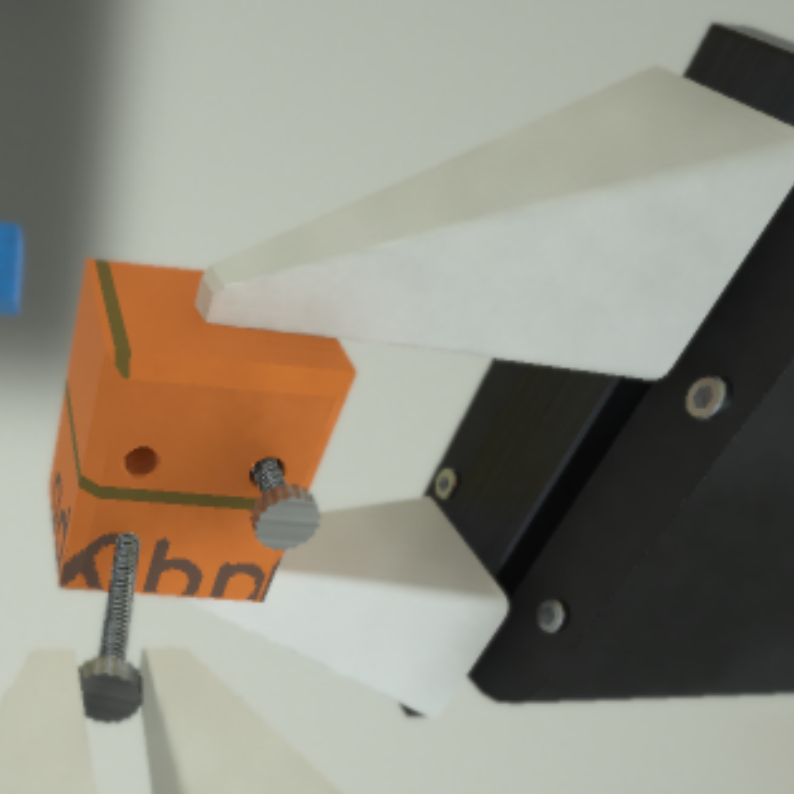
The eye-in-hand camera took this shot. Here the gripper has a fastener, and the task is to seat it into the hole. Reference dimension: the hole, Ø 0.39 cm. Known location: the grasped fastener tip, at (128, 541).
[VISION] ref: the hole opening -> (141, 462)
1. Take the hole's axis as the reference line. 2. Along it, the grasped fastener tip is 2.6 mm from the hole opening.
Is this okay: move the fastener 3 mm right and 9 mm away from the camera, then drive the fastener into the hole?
No. That move goes the wrong way. Swing the fastener's rear end 11° right and 5° away from the camera, pivoting on its tip. Shift the fastener 3 mm right and 9 mm toward the camera. Then slide it straight in.
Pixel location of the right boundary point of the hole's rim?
(157, 458)
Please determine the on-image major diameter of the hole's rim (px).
34 px
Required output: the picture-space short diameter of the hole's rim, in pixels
28 px
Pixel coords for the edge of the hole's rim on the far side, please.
(143, 476)
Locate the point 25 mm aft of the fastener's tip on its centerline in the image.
(108, 681)
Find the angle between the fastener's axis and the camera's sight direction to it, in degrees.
35°
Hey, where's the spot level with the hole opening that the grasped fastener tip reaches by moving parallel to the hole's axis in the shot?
(126, 528)
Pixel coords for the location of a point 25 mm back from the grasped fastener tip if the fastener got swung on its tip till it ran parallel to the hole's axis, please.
(156, 689)
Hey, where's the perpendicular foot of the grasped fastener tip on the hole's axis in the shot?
(144, 475)
